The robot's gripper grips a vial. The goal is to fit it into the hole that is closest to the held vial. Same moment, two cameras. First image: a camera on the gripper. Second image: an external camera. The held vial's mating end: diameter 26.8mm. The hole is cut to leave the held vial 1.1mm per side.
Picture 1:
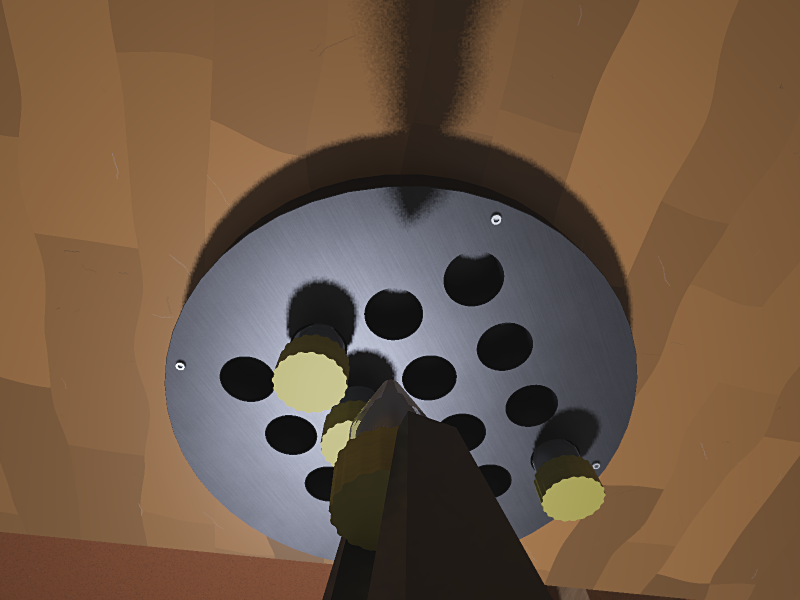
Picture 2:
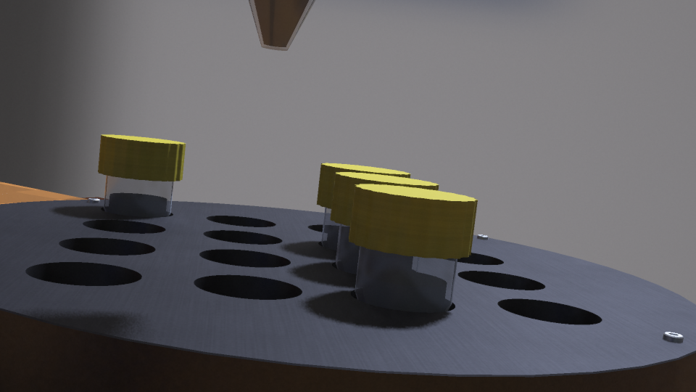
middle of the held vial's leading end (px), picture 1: [390, 387]
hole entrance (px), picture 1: [393, 314]
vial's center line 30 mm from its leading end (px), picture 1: [391, 448]
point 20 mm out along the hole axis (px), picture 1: [394, 335]
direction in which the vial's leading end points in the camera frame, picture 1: [-0.02, -0.47, 0.88]
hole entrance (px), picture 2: [248, 286]
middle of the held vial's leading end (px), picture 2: [274, 48]
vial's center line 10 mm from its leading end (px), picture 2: [279, 9]
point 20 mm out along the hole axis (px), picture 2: [256, 212]
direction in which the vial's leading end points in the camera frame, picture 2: [-0.12, 0.99, 0.06]
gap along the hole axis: 62.9 mm
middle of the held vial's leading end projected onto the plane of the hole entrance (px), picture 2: [249, 289]
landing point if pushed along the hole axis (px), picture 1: [389, 308]

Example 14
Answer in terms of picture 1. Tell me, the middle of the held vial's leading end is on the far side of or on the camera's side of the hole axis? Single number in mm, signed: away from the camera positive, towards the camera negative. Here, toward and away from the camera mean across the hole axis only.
-3.5

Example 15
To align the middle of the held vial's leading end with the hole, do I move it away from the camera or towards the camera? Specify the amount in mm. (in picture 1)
away, 3.5 mm

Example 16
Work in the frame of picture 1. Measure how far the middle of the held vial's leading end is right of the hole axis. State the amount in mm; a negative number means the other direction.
-1.9

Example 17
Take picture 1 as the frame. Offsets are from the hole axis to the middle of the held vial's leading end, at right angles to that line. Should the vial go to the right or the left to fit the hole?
It should go to the right.

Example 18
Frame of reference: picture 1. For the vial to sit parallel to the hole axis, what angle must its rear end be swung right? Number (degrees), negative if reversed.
+0.1

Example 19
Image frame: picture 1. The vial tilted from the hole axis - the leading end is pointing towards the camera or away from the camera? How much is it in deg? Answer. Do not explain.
towards, 1.9°

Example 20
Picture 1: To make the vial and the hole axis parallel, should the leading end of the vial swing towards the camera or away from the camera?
away
